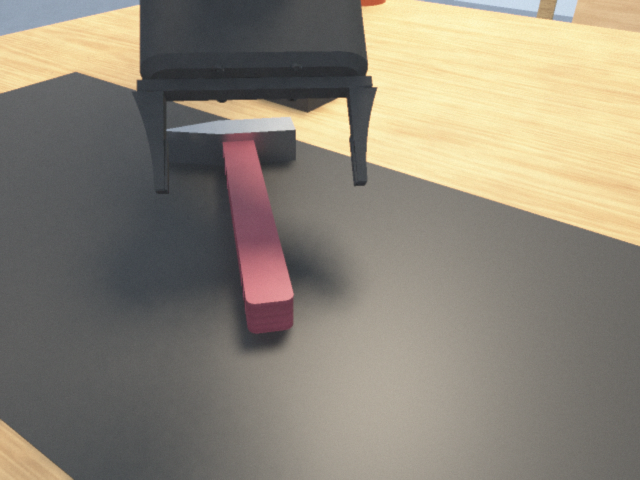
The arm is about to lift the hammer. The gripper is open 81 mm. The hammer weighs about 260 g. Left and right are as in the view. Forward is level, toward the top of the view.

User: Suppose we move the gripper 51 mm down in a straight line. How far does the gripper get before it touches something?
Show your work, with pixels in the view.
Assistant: Path of the gripper's tip: [263, 188] to [266, 280]
Height above the table: 42 mm to -9 mm
After 40 mm, a finger hits the table at [349, 259].
Answer: About 40 mm
